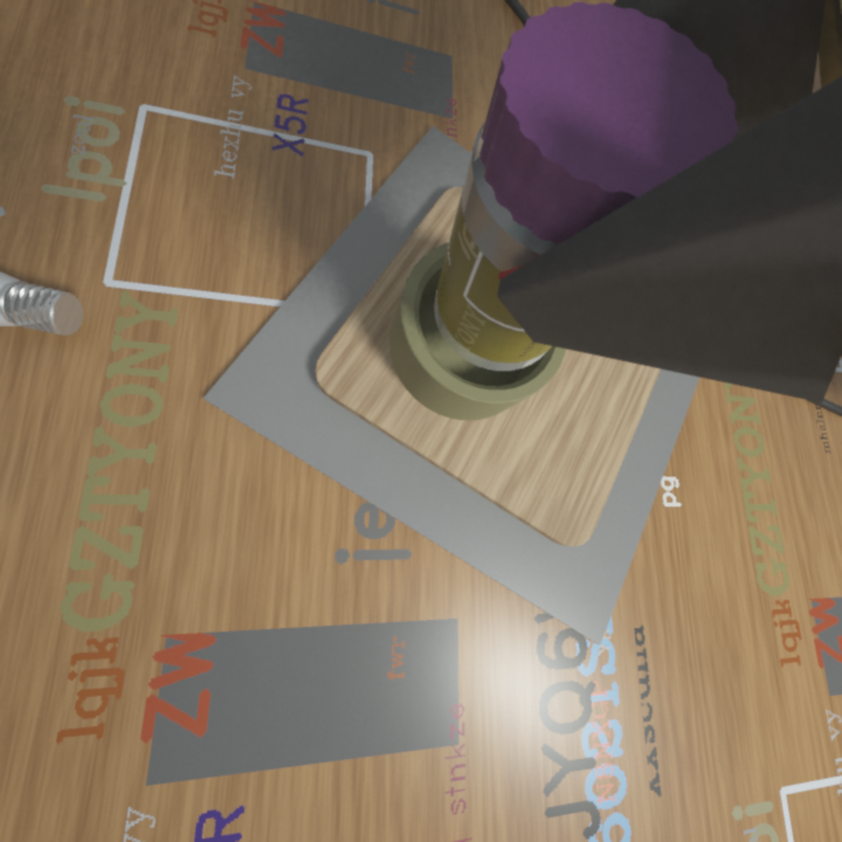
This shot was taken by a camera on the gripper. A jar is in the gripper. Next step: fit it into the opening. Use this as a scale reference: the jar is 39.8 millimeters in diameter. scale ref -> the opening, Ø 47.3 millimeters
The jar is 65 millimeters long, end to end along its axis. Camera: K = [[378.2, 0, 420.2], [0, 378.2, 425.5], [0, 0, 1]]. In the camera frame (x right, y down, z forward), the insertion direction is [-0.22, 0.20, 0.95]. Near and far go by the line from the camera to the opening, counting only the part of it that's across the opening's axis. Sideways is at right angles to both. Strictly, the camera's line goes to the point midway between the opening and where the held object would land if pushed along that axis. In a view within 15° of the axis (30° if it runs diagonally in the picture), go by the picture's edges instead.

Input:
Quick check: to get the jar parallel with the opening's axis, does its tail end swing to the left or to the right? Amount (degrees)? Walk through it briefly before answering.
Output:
Lower end at [495, 314]
50 mm back along its center line: [572, 179]
If it were straight, that would be at [601, 188]
The difference has a component of 28.2 px to the left
At about 5.24 px/mm, that's 28.2 / 5.24 = 5.4 mm
Its tail end leans asin(5.4 / 50) = 6° that way, so its lower end points to the right
Final answer: Right, 6 degrees

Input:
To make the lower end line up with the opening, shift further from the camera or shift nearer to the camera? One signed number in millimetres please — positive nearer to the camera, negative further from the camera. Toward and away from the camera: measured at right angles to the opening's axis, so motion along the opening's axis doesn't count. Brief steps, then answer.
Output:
Lower end at [495, 314], opening at [488, 317]
Gap along the axis ≈ 6.0 mm
Pushed straight in, it lands at [487, 323]
Its miss has a component of 5.3 px nearer to the camera
Scale that way ≈ 2.56 px/mm
Offset = 5.3 / 2.56 = 2.1 mm
Final answer: -2.1

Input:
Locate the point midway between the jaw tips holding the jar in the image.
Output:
[531, 221]

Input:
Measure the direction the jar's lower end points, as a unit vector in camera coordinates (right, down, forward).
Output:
[-0.10, 0.23, 0.97]

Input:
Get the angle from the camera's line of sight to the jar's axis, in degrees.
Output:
34 degrees

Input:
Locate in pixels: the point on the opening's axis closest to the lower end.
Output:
[496, 308]
